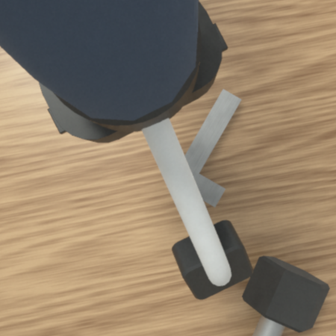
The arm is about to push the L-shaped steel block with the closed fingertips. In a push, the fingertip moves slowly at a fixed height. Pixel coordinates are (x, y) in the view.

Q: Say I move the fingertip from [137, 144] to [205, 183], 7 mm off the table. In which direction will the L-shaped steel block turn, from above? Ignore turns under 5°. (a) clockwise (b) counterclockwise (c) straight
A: b
